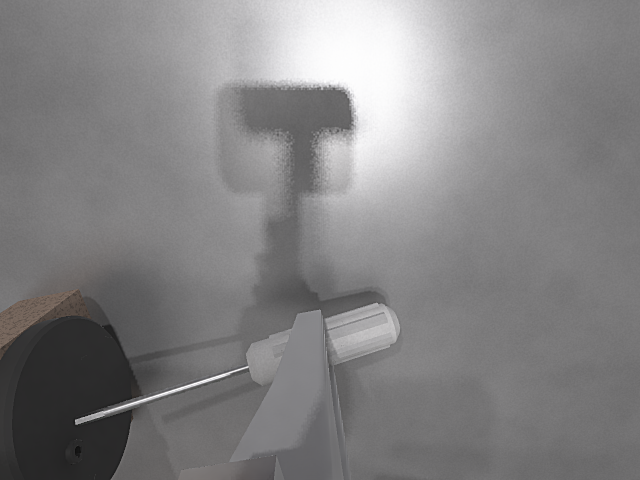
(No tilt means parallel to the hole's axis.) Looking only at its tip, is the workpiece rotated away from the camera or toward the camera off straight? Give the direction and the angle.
Toward the camera, 11°

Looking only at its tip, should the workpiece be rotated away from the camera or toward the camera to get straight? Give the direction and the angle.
Away from the camera, 11°

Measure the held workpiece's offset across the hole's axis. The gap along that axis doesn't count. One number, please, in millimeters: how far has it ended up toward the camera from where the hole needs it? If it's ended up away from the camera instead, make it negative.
+5.1 mm

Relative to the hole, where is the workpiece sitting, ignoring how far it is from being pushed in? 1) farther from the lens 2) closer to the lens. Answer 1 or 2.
2

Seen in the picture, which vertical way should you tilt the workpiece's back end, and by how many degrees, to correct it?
Down, 8°

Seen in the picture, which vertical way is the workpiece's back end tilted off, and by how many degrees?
Up, 8°

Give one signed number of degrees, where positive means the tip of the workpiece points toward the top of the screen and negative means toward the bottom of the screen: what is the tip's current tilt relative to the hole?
-8

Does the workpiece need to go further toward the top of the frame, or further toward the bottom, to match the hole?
Further toward the bottom

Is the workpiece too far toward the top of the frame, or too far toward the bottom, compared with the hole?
Too far toward the top
